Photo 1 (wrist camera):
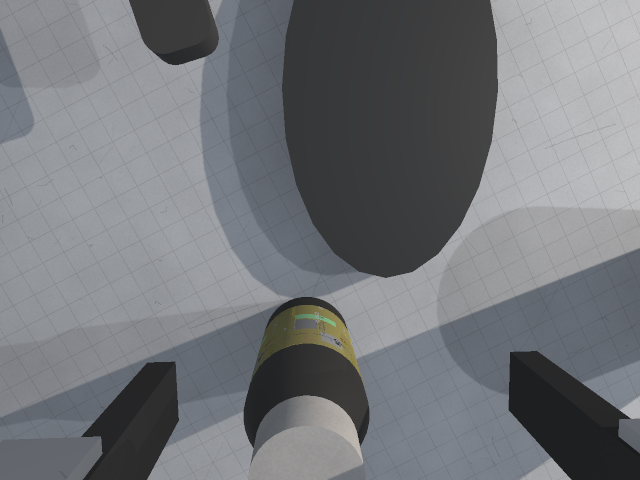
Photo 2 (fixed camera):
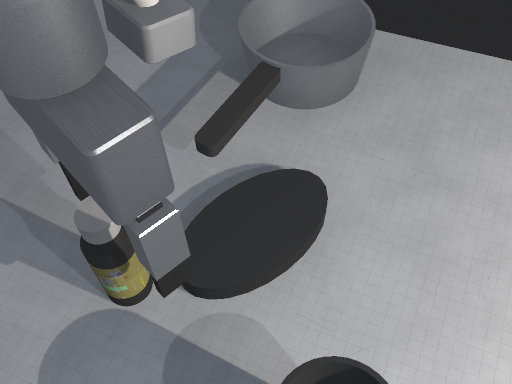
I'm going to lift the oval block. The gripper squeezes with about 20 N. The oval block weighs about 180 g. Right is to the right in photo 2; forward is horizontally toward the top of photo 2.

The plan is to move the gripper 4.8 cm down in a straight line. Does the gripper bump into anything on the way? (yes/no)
no
